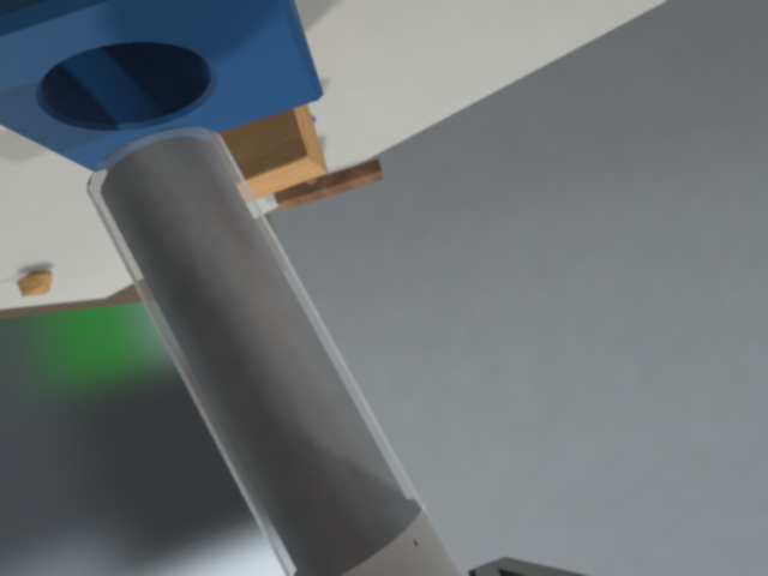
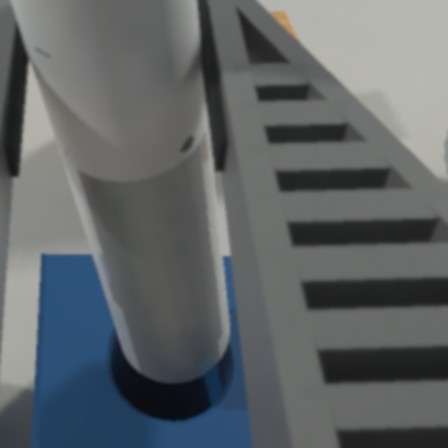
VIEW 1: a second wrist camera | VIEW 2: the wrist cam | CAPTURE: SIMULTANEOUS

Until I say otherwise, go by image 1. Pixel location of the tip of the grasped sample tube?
[155, 163]
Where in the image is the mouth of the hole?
[132, 91]
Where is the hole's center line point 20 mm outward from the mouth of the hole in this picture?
[166, 213]
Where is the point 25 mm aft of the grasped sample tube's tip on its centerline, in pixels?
[231, 306]
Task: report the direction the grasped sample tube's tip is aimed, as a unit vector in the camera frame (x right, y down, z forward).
[-0.49, -0.87, 0.09]
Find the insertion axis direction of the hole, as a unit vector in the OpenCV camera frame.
[-0.30, -0.95, 0.08]
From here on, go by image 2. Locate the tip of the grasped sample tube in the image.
[174, 330]
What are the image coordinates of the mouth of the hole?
[169, 358]
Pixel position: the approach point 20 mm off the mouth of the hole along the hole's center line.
[181, 310]
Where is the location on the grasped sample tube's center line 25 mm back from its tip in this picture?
[160, 263]
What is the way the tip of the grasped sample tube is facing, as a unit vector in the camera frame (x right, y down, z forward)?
[0.14, 0.70, 0.70]
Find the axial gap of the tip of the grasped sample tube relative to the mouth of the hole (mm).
12.0 mm
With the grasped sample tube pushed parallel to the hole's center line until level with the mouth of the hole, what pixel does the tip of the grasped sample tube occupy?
[168, 357]
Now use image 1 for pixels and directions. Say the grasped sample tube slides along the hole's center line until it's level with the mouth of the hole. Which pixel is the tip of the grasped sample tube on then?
[135, 91]
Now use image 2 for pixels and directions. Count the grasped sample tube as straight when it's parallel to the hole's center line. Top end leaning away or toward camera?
toward
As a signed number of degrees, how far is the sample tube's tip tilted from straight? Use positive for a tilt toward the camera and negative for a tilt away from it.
-3°
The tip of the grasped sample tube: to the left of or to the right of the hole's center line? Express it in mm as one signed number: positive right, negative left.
-0.4
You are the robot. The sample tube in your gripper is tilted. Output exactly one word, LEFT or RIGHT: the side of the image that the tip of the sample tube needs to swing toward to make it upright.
LEFT
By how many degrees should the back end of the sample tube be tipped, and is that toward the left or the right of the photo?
11°, toward the right.
